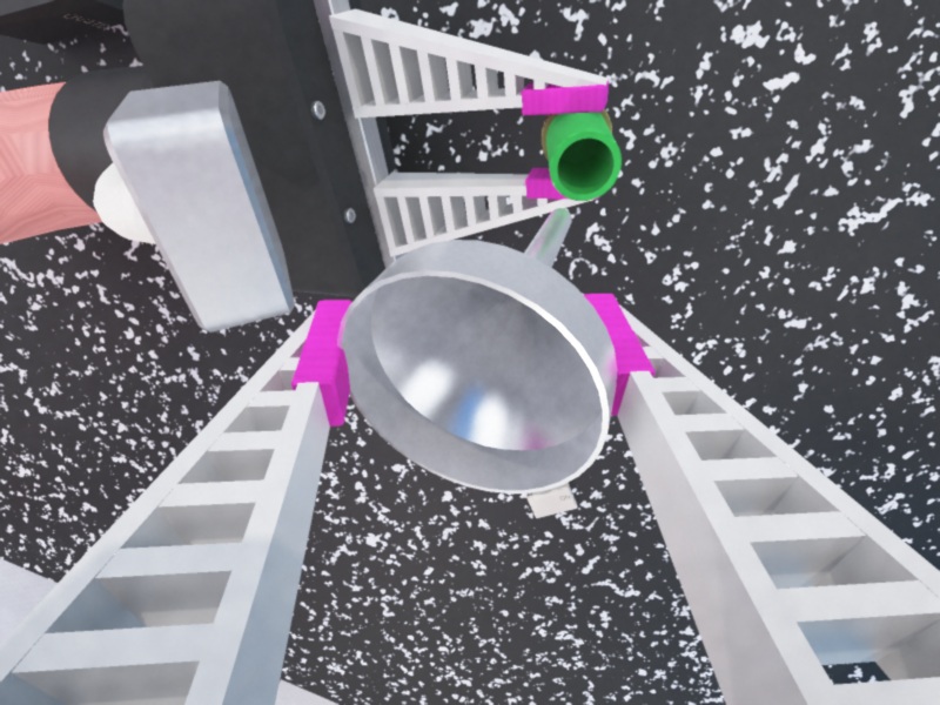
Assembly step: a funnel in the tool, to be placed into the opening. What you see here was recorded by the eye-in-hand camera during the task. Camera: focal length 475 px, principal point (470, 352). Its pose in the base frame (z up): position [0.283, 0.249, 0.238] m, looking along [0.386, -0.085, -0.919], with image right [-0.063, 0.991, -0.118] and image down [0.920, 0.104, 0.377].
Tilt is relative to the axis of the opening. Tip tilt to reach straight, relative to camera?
5° toward the camera.

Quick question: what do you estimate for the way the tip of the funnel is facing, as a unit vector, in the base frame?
[-0.28, 0.22, -0.93]

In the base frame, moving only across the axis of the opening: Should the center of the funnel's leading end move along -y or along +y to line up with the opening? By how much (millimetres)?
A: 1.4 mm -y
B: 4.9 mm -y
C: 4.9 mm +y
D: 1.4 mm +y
C

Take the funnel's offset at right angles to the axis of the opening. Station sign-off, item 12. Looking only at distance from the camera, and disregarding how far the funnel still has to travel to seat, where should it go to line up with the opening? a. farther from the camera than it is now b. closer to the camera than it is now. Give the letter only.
b

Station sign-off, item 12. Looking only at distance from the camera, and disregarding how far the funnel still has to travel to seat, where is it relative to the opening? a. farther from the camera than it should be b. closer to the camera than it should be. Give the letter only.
a

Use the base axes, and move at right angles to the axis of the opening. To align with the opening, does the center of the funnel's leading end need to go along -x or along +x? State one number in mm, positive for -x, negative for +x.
12.8

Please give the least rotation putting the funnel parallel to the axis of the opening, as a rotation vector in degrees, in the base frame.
[-15, 0, 4]

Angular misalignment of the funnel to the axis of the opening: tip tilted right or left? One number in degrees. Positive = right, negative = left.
14

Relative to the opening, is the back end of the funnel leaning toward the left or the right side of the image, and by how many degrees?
Toward the left side, 14 degrees

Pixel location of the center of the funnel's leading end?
(560, 219)

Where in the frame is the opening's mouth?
(585, 167)

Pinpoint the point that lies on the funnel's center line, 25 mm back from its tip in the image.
(538, 258)

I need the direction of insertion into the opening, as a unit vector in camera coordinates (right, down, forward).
[0.09, -0.63, 0.77]

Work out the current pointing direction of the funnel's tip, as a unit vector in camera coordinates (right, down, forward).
[0.35, -0.59, 0.73]

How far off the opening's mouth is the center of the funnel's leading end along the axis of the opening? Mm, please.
3.5 mm

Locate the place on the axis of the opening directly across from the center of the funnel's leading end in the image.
(586, 171)

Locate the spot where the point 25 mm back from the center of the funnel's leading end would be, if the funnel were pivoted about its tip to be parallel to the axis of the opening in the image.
(566, 262)
